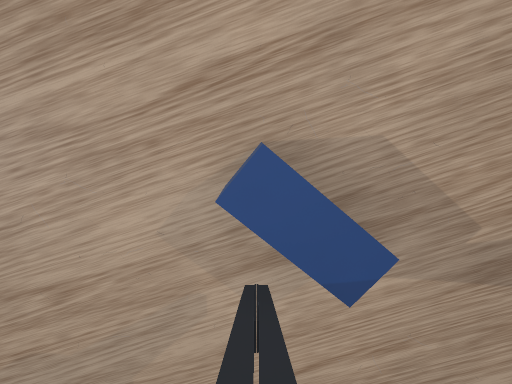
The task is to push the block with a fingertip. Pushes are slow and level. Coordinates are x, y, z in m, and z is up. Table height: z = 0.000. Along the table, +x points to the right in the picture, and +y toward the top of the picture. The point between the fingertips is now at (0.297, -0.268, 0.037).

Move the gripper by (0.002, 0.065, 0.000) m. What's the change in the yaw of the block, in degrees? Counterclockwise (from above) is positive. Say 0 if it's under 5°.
-29

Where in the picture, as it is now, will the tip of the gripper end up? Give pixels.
(261, 185)

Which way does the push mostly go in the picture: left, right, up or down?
up

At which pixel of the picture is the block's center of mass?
(302, 218)

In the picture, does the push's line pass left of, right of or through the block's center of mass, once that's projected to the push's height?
Left of it

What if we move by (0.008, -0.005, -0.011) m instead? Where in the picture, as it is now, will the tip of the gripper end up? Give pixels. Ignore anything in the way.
(269, 293)

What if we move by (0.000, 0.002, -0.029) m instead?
(256, 269)

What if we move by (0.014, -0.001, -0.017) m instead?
(278, 282)

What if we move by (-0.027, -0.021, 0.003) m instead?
(209, 332)
